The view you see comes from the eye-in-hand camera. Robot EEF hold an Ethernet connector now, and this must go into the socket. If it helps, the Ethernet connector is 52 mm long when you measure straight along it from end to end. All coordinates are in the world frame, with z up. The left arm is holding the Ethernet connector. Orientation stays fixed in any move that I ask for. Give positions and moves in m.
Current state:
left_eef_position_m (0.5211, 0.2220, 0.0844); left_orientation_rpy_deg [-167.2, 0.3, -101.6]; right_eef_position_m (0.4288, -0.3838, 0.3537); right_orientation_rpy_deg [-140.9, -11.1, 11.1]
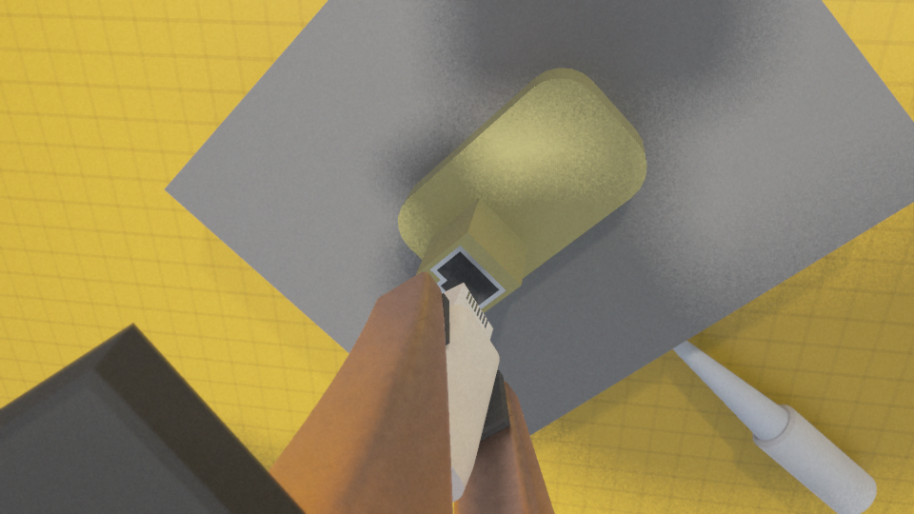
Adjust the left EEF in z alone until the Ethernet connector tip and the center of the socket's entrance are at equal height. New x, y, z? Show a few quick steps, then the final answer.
Now at (0.5211, 0.2220, 0.0844)
Move by (0.0000, 0.0000, -0.0110)
x: 0.5211 + 0.0000 = 0.5211
y: 0.2220 + 0.0000 = 0.2220
z: 0.0844 - 0.0110 = 0.0734
Answer: (0.5211, 0.2220, 0.0734)
